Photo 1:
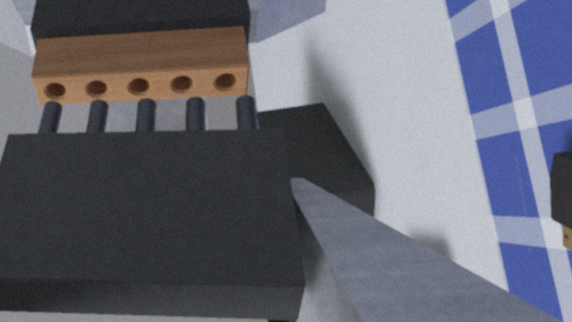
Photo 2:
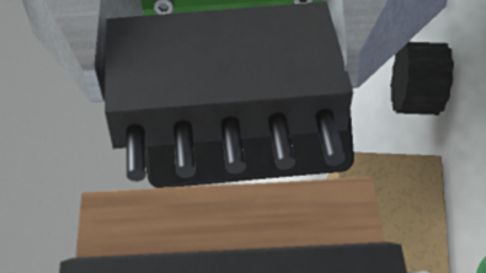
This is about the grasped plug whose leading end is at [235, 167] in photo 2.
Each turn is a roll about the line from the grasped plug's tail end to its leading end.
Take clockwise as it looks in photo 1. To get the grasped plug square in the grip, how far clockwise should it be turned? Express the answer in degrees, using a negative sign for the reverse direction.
4
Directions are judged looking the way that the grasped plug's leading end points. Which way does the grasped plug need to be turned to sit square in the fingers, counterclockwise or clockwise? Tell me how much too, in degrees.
Clockwise, 4°
